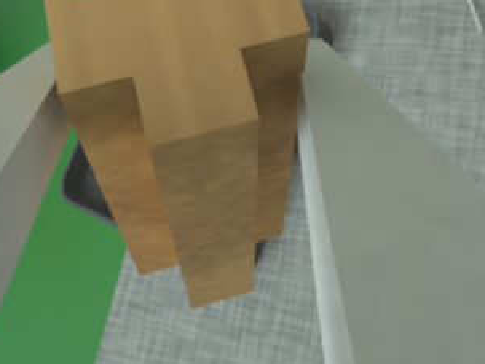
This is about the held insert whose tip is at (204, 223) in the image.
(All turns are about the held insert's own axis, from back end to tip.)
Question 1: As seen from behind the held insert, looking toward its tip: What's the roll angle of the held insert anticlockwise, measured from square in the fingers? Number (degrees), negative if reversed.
15
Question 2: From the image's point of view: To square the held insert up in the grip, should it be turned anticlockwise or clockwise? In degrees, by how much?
15° clockwise
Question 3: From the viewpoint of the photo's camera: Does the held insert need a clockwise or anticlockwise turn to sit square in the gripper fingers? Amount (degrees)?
15° clockwise
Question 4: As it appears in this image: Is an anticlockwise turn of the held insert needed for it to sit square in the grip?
no
